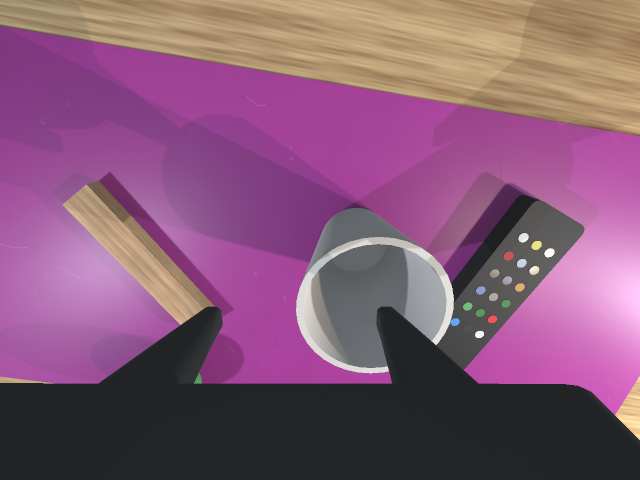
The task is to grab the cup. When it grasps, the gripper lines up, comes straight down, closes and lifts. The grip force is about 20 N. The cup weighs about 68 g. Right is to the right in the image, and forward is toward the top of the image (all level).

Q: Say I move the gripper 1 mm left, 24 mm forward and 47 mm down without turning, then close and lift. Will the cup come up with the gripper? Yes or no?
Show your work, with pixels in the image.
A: Open fingertips: [242, 227] and [364, 227]
Their height above the table: 73 mm
Way in: a finger hits the cup at [370, 245].
Answer: No
